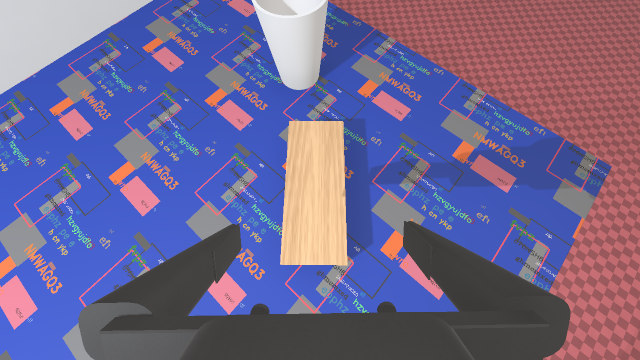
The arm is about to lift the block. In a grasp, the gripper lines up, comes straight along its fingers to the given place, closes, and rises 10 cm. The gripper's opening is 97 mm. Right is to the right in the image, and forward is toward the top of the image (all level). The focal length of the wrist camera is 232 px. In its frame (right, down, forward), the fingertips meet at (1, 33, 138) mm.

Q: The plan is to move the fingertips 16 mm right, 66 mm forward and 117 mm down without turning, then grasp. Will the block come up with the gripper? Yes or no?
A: No
